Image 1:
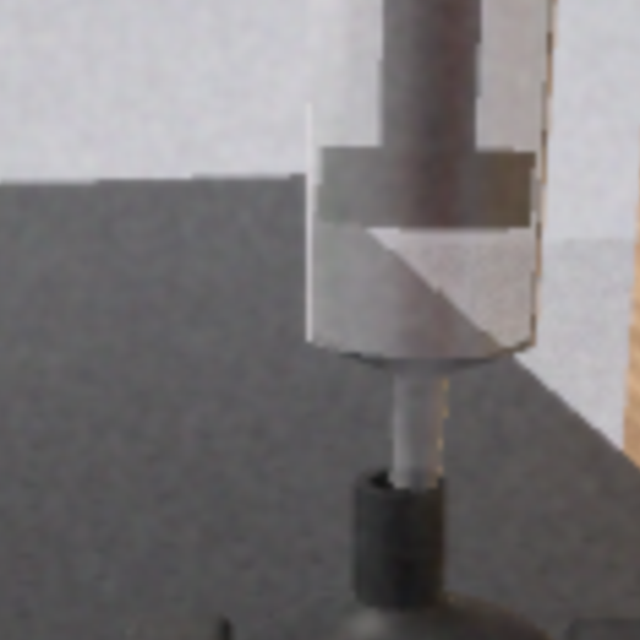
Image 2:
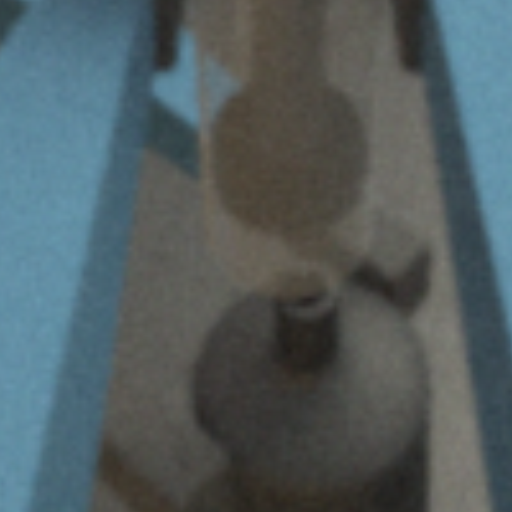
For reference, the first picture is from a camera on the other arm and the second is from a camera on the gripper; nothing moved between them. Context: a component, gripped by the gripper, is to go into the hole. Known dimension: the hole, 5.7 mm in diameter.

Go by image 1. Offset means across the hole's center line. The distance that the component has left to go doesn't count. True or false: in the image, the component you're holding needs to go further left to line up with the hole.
True
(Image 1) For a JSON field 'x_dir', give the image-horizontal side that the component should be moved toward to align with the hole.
left
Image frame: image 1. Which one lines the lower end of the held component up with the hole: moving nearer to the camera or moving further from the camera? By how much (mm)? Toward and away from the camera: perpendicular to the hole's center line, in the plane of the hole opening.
1.6 mm further
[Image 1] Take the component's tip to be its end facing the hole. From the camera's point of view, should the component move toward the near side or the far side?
Toward the far side.
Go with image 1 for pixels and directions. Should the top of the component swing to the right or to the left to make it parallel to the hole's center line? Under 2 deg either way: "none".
none
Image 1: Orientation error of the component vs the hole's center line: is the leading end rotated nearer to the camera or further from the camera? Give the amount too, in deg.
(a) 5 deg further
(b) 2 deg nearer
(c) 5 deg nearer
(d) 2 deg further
c
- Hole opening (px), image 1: [399, 481]
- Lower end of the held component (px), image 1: [415, 483]
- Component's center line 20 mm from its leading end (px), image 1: [423, 263]
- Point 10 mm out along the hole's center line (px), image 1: [400, 377]
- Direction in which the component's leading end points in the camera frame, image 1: [-0.03, 0.96, 0.29]
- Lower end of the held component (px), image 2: [288, 286]
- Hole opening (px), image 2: [305, 288]
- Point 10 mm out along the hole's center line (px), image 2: [302, 236]
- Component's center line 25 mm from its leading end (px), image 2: [288, 162]
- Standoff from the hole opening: 0.3 mm
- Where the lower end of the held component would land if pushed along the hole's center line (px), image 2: [288, 288]
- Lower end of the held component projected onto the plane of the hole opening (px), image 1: [415, 487]
